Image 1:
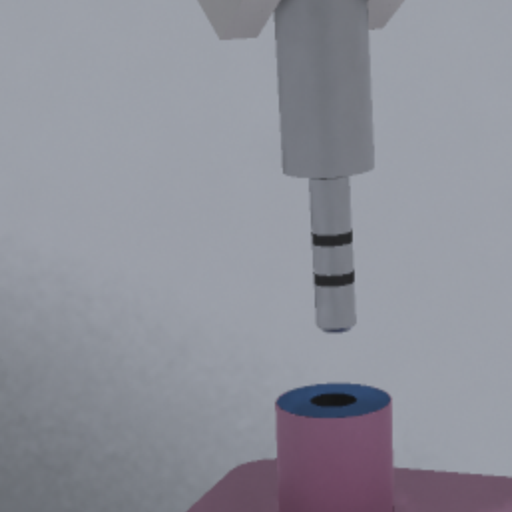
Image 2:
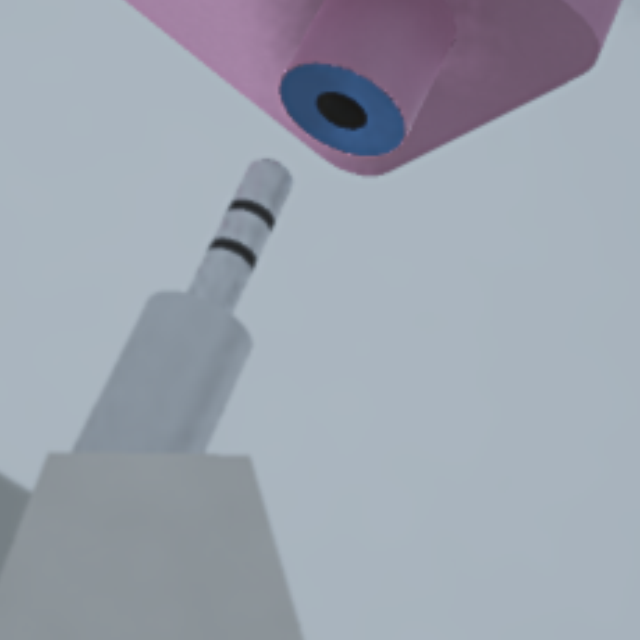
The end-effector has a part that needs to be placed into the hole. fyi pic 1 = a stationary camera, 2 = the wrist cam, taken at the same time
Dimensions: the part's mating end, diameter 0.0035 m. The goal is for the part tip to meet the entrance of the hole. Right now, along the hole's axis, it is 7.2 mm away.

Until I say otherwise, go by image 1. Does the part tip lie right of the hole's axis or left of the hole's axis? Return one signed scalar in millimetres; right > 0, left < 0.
0

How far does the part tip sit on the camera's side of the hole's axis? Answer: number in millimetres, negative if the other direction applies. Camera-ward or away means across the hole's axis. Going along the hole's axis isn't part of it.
+2

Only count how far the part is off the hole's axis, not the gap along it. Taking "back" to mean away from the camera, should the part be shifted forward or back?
back

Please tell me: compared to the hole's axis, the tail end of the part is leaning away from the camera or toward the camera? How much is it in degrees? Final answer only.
away, 2.3°

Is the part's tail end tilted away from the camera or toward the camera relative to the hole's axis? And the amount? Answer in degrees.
away, 2.3°
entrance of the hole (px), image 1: (333, 400)
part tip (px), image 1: (336, 329)
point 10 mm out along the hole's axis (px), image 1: (330, 290)
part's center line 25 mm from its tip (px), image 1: (322, 39)
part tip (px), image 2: (273, 169)
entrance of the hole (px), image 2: (341, 110)
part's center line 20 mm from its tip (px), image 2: (163, 399)
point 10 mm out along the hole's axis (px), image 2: (288, 212)
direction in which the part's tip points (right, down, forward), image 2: [0.38, -0.76, 0.52]
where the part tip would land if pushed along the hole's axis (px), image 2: (312, 98)
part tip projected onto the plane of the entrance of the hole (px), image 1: (338, 408)

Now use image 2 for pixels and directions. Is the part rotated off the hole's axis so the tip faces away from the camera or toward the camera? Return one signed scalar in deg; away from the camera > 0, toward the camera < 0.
+1.3
